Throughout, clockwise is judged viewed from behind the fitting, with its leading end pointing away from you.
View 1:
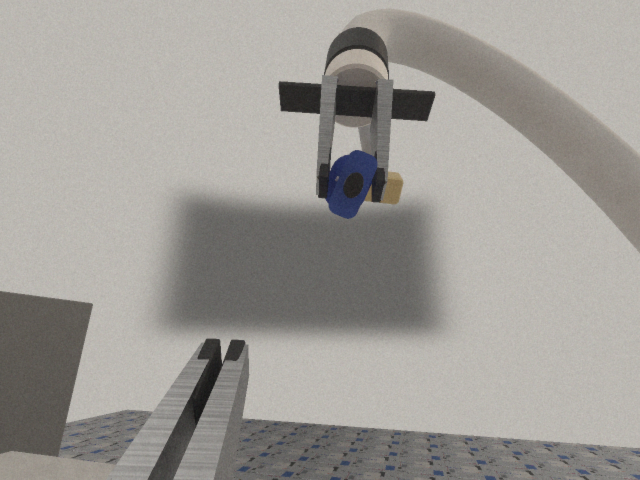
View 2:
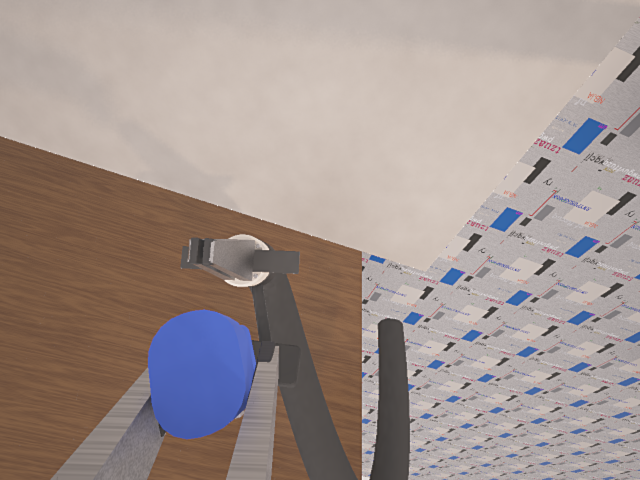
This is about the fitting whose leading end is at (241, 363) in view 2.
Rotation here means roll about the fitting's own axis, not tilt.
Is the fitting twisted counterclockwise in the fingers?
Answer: yes
